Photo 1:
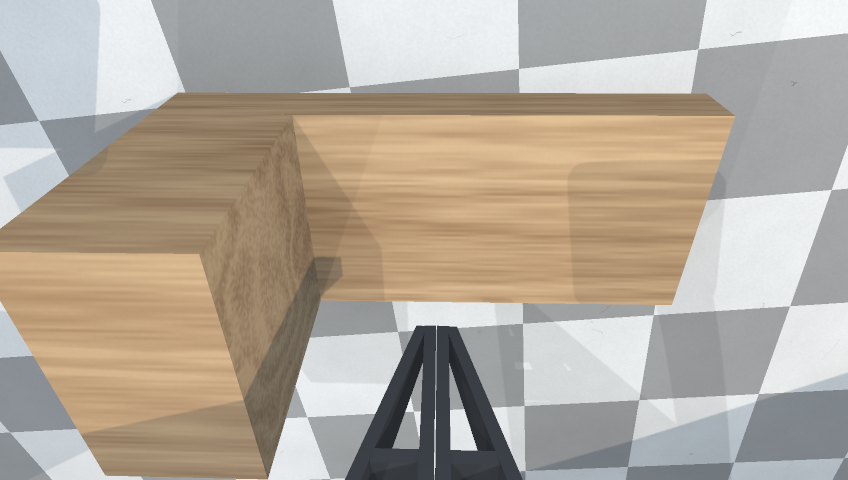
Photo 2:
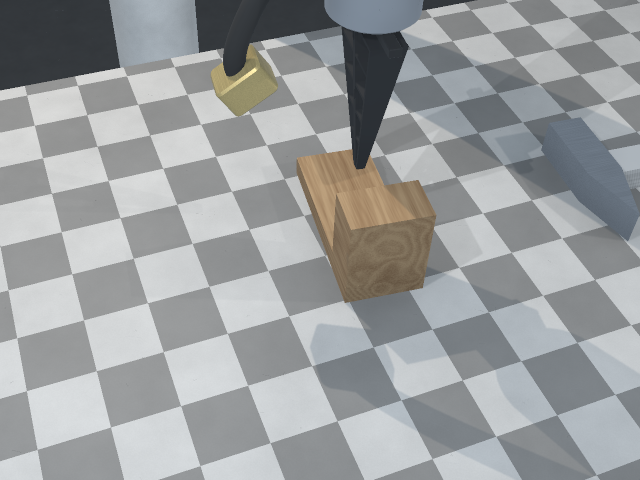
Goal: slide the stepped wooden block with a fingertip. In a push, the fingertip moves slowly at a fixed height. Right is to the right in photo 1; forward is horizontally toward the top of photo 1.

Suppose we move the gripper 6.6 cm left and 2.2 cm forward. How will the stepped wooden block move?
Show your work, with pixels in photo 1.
The push goes from (436, 337) to (61, 239).
In photo 1, it goes mostly left.
The center of mass is at (340, 237). Projected to the push's height, it's at (309, 341).
The push's line passes above the center of mass.
Pushing left, above the center of mass, turns it counterclockwise.
Answer: It slides, and turns counterclockwise by about 5° (seen from above).
